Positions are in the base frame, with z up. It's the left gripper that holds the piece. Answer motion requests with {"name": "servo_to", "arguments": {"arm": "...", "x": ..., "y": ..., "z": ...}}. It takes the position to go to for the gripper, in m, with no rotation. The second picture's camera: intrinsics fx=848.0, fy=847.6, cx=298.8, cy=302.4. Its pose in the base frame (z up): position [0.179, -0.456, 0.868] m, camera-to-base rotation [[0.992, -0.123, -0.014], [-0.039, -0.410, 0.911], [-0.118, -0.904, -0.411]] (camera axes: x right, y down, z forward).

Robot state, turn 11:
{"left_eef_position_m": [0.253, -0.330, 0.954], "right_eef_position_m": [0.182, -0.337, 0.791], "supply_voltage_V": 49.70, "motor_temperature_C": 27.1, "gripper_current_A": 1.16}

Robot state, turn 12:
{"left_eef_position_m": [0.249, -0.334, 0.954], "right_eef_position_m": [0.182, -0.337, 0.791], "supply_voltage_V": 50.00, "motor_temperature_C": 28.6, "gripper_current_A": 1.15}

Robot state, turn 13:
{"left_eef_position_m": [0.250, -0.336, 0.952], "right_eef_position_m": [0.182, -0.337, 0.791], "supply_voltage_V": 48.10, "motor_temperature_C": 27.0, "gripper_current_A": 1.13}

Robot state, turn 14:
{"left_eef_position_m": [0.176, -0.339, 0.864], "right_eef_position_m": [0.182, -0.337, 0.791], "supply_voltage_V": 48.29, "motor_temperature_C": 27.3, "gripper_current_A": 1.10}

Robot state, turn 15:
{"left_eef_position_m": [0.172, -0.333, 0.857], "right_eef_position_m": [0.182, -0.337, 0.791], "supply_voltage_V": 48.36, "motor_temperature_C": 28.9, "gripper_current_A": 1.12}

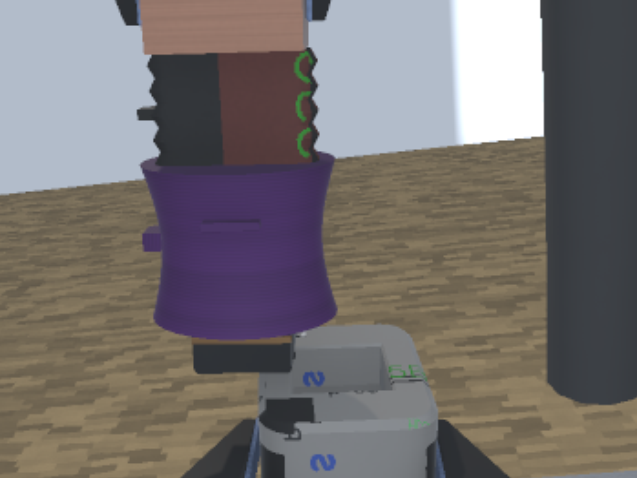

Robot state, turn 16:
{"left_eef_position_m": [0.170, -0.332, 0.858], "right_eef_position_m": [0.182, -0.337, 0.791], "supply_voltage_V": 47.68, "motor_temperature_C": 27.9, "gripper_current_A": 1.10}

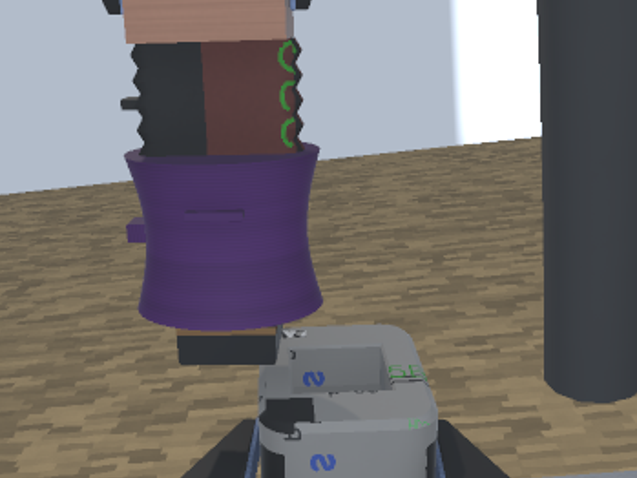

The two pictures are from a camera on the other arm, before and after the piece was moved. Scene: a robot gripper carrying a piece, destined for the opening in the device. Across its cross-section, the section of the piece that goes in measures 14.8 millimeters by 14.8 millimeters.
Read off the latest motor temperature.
27.9 C
